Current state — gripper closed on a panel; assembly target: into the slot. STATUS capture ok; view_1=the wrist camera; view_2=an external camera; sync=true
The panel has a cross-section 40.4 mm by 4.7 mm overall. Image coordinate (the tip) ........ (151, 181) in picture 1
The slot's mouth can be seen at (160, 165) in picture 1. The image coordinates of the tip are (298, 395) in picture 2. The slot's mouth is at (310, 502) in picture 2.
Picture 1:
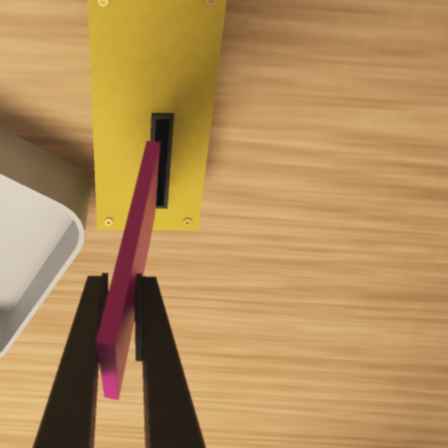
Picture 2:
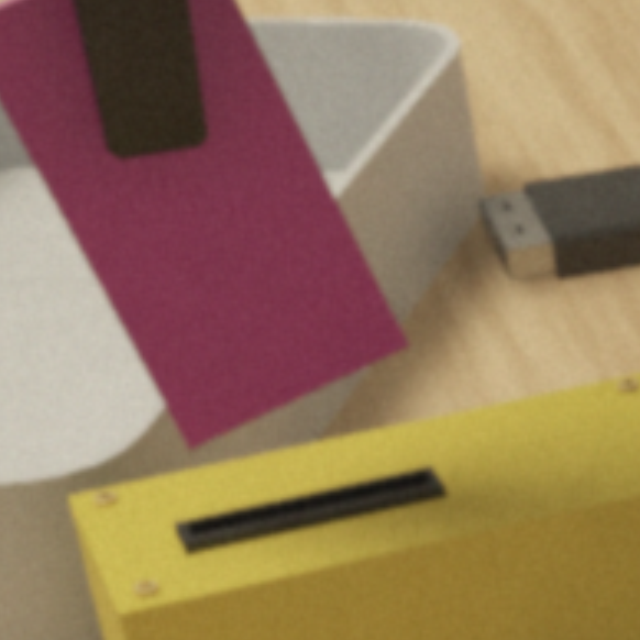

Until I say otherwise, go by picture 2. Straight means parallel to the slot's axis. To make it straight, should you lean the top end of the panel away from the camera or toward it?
toward
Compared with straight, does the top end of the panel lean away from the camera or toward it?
away
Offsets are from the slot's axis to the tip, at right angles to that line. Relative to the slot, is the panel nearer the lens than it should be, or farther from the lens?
Farther
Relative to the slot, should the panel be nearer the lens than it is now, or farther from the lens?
Nearer
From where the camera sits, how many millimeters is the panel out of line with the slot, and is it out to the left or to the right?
1.7 mm, to the right
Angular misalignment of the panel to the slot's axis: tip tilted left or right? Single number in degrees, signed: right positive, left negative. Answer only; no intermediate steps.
15.6
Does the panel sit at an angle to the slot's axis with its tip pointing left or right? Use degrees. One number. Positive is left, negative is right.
-15.6
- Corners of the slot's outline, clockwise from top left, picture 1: (155, 119), (169, 119), (164, 206), (151, 206)
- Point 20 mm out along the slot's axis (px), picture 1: (163, 190)
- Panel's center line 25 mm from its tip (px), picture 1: (140, 232)
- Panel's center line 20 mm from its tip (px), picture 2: (242, 288)
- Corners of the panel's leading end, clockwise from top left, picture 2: (186, 444), (405, 341), (410, 346), (189, 451)
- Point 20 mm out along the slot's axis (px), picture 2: (287, 395)
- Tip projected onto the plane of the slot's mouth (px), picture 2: (317, 488)
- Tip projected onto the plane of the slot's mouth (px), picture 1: (149, 160)
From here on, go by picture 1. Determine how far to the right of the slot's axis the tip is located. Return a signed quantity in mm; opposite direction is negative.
-4.3
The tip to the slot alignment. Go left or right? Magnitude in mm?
4.3 mm right
